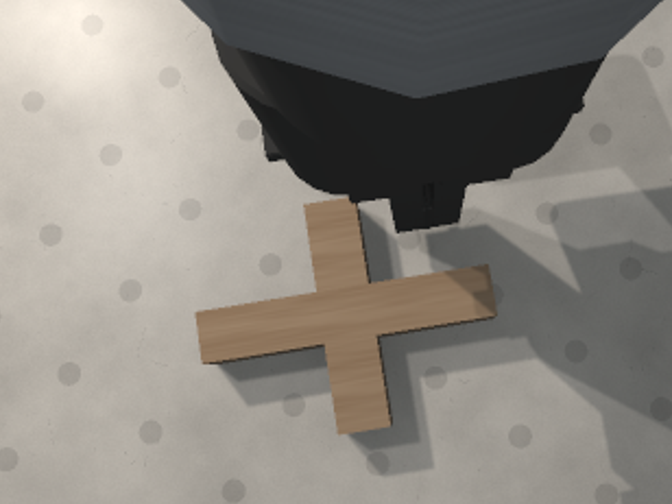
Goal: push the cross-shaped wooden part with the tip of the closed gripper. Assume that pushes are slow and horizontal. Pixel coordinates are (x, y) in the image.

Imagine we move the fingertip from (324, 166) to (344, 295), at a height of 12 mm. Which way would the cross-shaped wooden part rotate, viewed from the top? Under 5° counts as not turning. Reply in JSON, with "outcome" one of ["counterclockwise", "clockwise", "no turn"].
{"outcome": "no turn"}
